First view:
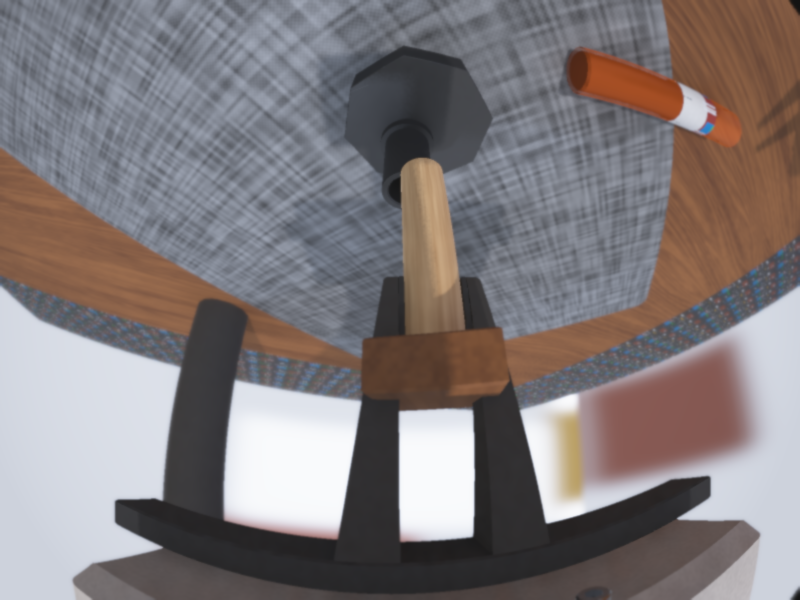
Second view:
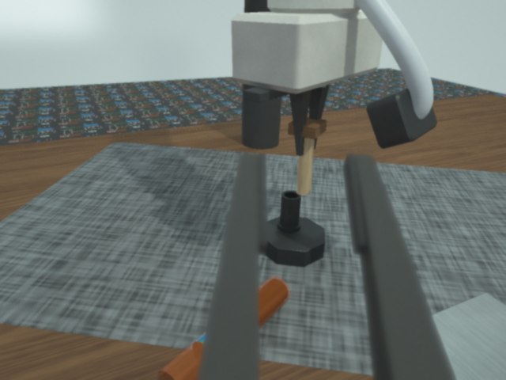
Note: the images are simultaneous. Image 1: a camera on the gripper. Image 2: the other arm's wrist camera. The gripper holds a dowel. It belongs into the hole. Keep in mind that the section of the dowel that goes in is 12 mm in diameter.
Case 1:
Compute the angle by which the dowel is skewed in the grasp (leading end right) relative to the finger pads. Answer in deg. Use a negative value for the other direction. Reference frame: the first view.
0.0

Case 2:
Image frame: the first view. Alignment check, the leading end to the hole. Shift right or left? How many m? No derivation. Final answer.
0.0046 m left

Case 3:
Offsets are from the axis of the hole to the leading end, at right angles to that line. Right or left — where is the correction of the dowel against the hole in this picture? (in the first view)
Left

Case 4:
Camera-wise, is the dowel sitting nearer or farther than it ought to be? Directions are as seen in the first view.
nearer

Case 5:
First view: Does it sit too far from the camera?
No.

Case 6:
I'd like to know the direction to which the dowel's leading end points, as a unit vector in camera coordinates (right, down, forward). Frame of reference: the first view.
[0.00, -0.88, 0.47]

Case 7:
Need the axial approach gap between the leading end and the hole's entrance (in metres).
0.0091

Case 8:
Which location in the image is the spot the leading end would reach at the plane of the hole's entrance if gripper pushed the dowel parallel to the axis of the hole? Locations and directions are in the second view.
(302, 201)

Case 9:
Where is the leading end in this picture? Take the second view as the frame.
(303, 192)

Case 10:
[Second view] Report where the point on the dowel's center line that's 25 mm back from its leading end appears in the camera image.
(305, 164)

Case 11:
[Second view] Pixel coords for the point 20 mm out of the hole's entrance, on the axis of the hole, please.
(293, 174)

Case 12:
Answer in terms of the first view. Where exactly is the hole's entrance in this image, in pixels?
(407, 191)

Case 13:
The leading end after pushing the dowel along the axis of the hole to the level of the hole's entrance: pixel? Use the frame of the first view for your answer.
(420, 157)

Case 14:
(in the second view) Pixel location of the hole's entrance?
(291, 194)

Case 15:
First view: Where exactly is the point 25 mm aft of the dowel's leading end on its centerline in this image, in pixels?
(428, 241)

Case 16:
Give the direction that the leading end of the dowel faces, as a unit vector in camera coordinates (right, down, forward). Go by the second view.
[0.00, 0.90, 0.44]

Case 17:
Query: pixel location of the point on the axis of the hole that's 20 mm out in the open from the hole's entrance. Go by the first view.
(407, 235)

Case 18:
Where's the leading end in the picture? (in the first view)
(421, 174)

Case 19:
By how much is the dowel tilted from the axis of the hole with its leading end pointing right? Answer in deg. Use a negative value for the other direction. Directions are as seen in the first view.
-1.6

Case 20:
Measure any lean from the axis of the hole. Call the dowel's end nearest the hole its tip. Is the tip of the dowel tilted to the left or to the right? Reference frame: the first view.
The tip is tilted to the left.

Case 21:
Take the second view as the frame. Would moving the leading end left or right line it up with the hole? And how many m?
0.0102 m left

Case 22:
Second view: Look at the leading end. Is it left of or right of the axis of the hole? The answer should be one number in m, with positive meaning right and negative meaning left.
0.0102

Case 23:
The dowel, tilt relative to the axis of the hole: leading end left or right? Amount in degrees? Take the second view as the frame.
1.8 deg right
